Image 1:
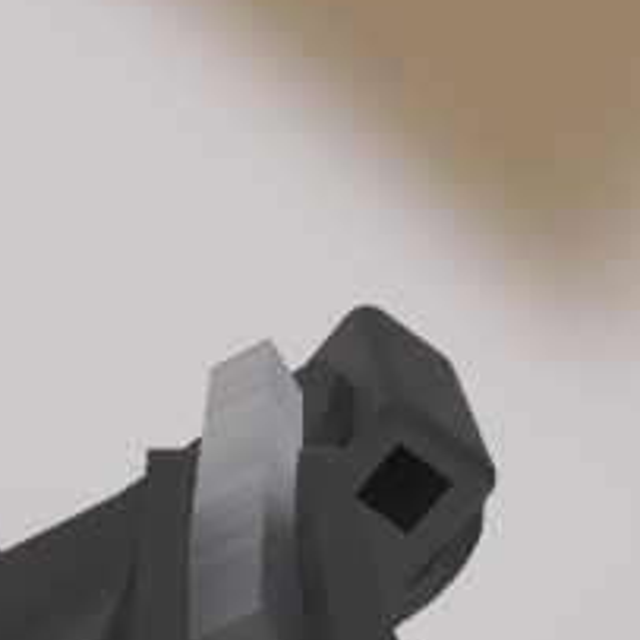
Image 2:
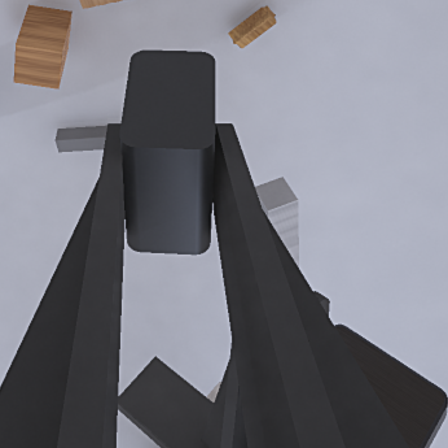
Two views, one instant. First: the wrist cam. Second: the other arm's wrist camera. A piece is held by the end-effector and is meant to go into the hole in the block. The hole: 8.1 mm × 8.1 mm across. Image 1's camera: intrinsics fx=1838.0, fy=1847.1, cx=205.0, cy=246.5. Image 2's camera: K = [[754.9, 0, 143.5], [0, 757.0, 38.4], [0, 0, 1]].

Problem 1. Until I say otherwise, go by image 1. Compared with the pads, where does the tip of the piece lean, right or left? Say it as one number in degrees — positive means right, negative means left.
+3
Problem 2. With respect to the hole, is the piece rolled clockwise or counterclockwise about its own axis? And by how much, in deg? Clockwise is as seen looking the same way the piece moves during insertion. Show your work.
Across its tip, its midline runs from [227, 395] to [286, 365]
Matched to the hole, that would run from [235, 405] to [277, 355]
So it's rolled about 23° clockwise
So: clockwise, 23 degrees
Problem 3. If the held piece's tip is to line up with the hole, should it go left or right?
right
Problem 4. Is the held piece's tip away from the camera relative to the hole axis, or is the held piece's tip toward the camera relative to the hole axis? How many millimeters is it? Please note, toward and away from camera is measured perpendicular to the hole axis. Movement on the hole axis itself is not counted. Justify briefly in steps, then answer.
Image 1: tip at [256, 380], hole at [403, 489]
Image 2: tip at [275, 193], hole at [174, 185]
Let g be the gap along the axis, d the offset away from image 1's camera, and s the offset to the right in image 1
s ≈ -13.1 mm
In image 1 it looks -15.4 mm out along the axis: 0.47 g + 0.88 d + 0.06 s = -15.4
In image 2 it looks 22.1 mm across the axis (right is positive): -0.81 d - 0.59 s = 22.1
Solving: g = 2.1 mm, d = -17.7 mm
So: toward, 17.7 mm
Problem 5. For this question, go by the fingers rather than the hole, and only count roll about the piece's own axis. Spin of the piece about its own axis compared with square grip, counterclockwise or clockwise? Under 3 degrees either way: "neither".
counterclockwise
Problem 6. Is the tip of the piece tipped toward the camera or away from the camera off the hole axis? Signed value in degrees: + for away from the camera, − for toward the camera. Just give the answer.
+5
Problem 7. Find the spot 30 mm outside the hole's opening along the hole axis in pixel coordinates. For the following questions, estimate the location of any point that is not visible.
[445, 630]
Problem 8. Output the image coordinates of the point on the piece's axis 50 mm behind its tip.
[244, 585]
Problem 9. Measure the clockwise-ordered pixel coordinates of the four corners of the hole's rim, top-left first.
[399, 442], [454, 482], [408, 534], [352, 495]
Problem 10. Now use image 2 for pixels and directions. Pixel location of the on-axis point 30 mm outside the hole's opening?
[175, 268]
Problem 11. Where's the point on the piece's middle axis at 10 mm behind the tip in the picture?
[276, 222]
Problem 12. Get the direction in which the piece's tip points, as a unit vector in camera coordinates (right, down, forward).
[-0.13, -0.78, -0.61]
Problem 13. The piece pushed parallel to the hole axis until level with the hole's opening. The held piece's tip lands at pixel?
[276, 186]
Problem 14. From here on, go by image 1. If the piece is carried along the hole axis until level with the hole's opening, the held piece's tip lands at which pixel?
[255, 371]
